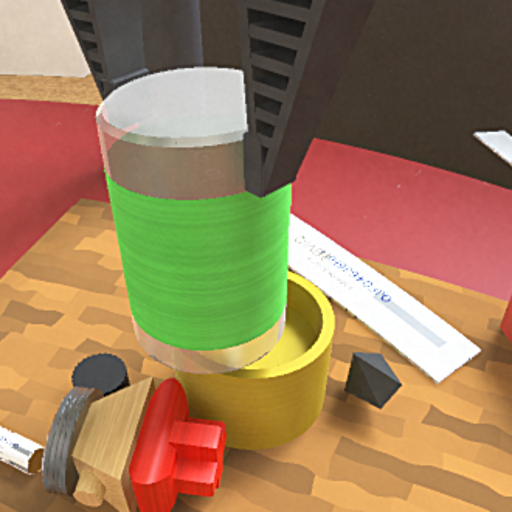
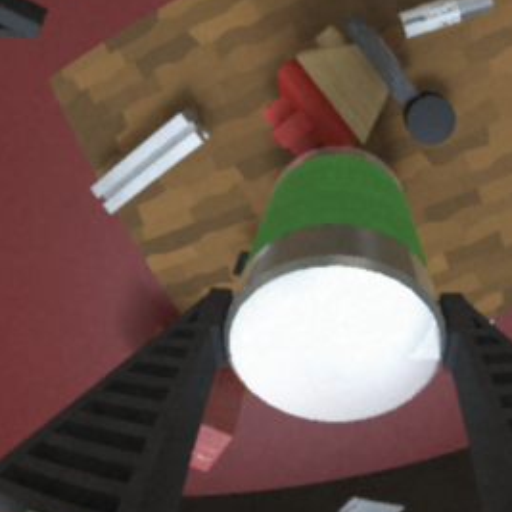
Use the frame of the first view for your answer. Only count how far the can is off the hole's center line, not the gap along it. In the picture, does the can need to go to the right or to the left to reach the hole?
It needs to go to the right.

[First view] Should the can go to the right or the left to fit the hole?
It should go to the right.

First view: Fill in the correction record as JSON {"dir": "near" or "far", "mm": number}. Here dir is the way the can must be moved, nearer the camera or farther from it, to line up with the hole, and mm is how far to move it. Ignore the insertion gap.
{"dir": "far", "mm": 15.9}

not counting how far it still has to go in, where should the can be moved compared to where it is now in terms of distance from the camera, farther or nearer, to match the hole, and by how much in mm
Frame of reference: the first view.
farther, 15.9 mm
